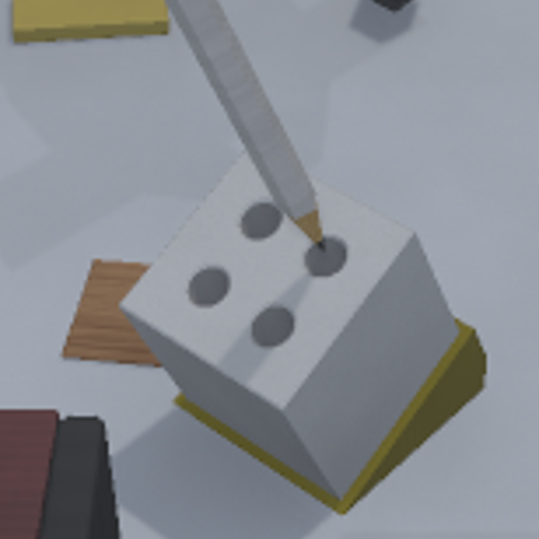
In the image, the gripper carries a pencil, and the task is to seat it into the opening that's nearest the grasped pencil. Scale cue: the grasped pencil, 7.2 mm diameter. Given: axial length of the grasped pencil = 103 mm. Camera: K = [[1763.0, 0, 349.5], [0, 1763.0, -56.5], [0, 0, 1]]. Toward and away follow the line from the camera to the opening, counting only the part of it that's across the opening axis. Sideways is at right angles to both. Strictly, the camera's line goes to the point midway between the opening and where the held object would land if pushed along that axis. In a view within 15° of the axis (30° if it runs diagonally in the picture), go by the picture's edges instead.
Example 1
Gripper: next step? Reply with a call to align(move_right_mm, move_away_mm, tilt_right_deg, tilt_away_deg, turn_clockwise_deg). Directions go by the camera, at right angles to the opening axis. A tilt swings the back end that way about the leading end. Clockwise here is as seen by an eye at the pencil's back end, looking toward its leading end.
align(-0.3, -0.2, 0, -1, 0)
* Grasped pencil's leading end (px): (323, 249)
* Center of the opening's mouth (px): (324, 256)
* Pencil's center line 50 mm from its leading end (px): (240, 92)
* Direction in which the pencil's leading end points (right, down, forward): [0.26, 0.63, 0.73]
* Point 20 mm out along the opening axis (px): (294, 199)
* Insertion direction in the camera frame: [0.25, 0.62, 0.74]
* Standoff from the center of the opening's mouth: 2 mm
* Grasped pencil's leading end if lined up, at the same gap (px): (321, 250)
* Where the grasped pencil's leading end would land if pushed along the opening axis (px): (325, 254)
